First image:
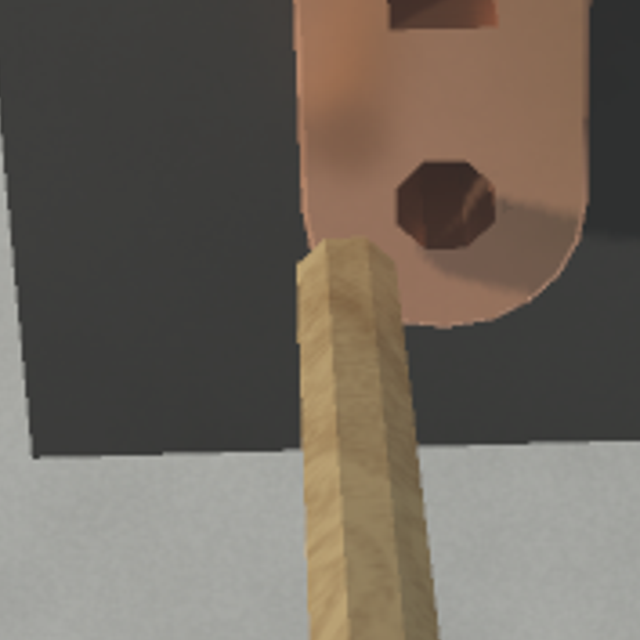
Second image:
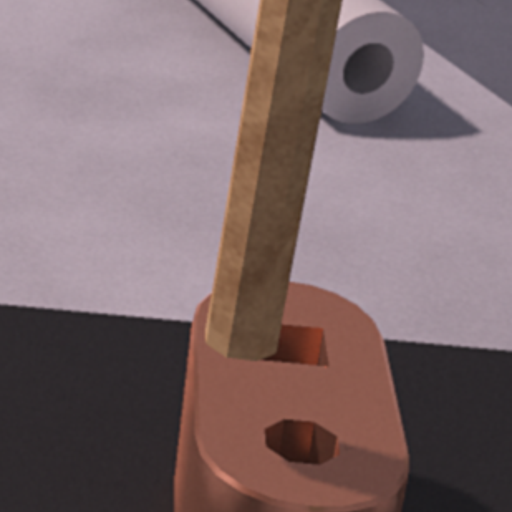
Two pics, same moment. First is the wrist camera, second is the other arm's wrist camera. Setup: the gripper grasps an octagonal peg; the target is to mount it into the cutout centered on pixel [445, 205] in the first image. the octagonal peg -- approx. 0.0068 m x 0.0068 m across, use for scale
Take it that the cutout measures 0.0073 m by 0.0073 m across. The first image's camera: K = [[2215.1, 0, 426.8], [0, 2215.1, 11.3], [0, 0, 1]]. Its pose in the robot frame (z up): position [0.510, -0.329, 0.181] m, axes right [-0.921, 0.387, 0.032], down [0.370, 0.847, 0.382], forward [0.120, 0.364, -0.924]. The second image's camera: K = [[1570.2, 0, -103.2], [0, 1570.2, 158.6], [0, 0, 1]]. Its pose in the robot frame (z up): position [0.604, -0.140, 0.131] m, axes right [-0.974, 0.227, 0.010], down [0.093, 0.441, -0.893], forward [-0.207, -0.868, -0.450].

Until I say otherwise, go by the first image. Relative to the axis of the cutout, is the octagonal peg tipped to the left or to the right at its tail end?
Right

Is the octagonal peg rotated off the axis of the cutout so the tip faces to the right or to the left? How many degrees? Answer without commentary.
Left, 2 deg
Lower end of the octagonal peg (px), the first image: (346, 281)
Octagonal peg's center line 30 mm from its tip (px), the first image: (366, 541)
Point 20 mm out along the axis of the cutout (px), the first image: (457, 345)
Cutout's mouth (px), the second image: (301, 441)
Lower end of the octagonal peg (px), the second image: (240, 340)
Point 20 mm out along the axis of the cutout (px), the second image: (328, 272)
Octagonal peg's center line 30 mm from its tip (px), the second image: (289, 63)
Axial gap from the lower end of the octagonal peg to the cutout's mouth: 11.3 mm
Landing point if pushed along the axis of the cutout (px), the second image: (228, 433)
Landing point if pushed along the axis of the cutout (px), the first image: (346, 206)

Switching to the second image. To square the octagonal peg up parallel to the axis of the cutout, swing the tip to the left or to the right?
Right
